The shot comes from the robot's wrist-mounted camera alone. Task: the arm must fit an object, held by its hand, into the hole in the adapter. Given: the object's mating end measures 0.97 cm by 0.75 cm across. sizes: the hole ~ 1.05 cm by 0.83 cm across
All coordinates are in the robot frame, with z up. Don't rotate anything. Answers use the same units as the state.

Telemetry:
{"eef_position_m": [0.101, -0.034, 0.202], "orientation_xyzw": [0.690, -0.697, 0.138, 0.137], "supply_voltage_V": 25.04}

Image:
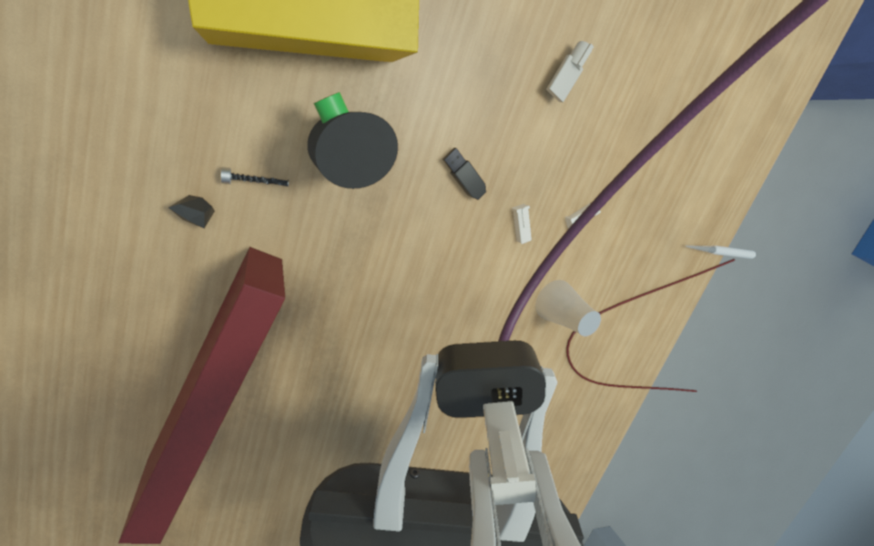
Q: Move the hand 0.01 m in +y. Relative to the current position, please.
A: [0.000, 0.010, 0.000]
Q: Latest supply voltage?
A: 25.04 V
